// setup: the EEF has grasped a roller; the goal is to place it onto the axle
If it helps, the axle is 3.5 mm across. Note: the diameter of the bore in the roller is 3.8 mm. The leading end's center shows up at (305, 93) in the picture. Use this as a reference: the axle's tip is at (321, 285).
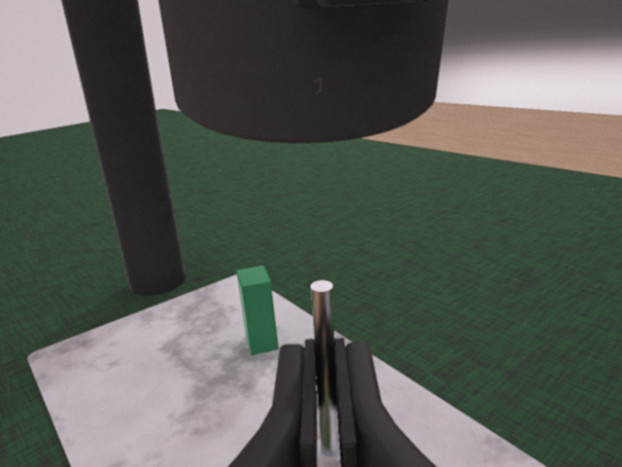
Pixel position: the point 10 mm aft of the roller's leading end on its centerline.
(304, 17)

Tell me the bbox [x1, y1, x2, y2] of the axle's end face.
[310, 280, 332, 291]

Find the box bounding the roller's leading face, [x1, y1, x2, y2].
[176, 59, 435, 146]

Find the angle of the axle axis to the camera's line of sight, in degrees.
61°

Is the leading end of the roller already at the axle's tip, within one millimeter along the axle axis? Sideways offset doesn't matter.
No

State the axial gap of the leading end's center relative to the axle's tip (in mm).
29.7 mm

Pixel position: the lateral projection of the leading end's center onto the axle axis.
(312, 95)

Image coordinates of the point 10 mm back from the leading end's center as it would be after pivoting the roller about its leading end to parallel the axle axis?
(301, 16)

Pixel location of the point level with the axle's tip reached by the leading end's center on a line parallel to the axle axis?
(315, 280)

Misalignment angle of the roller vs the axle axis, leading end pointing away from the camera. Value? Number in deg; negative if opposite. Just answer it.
11

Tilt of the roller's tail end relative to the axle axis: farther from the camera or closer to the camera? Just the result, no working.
Closer

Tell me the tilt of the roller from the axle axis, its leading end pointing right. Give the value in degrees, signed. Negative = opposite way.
-2

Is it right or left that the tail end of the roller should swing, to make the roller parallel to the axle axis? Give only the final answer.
Left

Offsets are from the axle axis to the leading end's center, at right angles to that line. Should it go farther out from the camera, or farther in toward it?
Farther in toward the camera, 2.0 mm.

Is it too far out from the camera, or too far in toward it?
Too far out from the camera, 2.0 mm.
